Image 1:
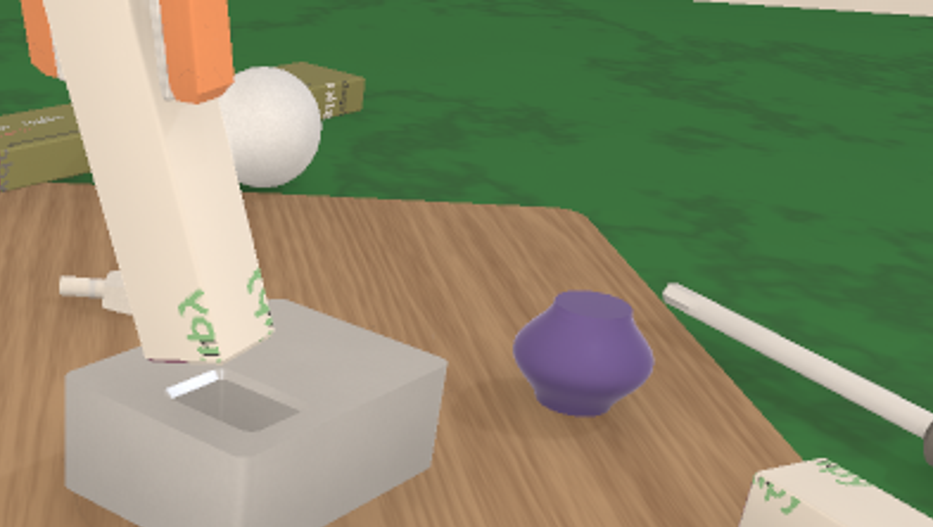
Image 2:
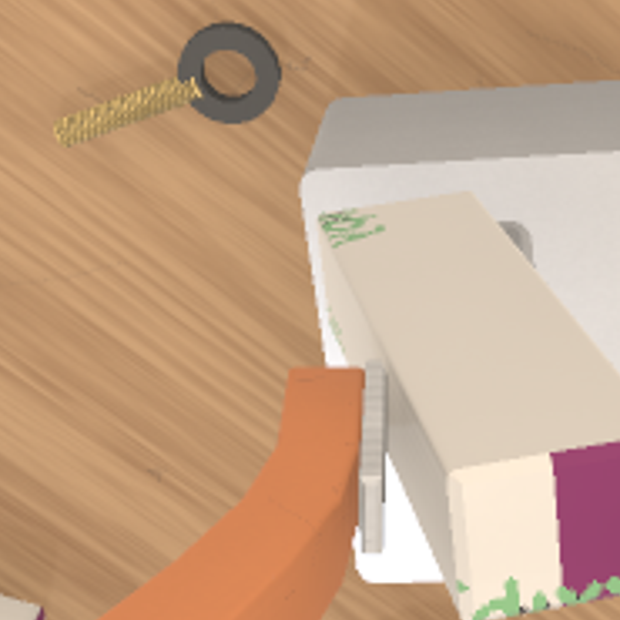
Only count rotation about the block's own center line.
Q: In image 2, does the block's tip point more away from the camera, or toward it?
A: Away

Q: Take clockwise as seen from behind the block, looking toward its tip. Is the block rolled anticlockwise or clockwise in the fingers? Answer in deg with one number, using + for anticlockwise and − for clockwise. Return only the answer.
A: +6
